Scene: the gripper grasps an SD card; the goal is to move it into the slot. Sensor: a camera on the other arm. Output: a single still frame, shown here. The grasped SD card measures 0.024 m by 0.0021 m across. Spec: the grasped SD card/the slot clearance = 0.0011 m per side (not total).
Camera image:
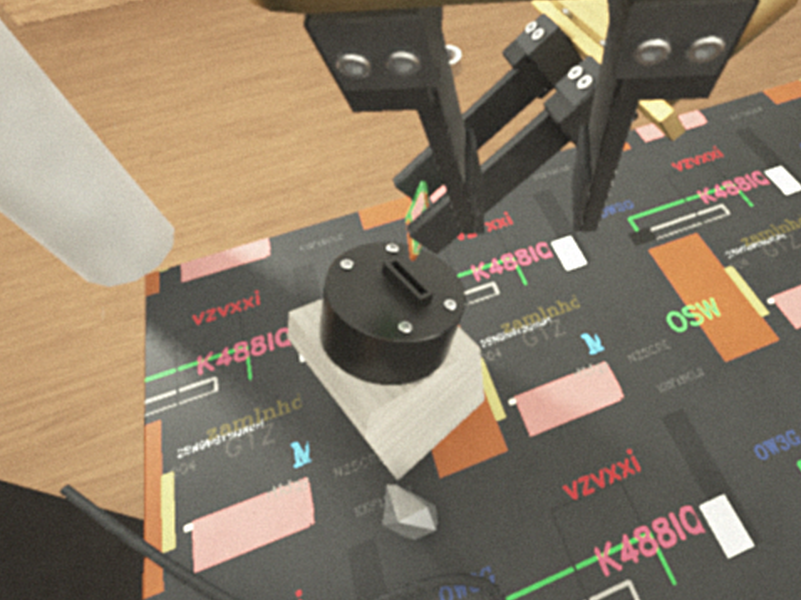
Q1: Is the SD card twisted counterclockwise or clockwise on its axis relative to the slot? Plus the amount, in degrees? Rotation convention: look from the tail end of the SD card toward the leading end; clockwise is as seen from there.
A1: 27 degrees clockwise
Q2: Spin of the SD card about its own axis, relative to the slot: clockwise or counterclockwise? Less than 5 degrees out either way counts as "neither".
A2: Clockwise
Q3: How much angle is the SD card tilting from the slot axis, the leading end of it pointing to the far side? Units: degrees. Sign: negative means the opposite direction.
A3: 21
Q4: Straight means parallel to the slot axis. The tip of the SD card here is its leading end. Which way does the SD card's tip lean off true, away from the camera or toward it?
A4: Away
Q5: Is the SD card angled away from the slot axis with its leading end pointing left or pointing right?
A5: Left
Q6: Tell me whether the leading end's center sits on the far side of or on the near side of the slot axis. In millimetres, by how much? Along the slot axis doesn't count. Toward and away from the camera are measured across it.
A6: 6 mm to the far side
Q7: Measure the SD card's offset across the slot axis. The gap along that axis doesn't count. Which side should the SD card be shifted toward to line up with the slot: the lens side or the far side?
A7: the lens side
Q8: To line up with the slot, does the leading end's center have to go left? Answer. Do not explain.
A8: No
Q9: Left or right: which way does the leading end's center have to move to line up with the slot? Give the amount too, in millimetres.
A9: 4 mm right
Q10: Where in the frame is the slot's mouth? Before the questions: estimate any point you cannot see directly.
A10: (408, 277)
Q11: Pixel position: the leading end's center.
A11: (409, 238)
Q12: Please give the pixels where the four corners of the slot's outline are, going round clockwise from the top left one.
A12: (389, 262), (396, 260), (428, 291), (421, 295)
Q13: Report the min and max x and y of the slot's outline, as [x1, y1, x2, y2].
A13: [389, 260, 428, 295]
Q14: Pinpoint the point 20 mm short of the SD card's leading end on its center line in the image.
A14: (420, 218)
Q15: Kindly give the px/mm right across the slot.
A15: 2.0
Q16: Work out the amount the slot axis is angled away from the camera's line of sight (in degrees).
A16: 48
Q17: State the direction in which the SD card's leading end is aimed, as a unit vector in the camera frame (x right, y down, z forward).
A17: [-0.36, 0.46, 0.81]
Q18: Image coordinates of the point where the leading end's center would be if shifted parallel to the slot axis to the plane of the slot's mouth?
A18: (402, 268)
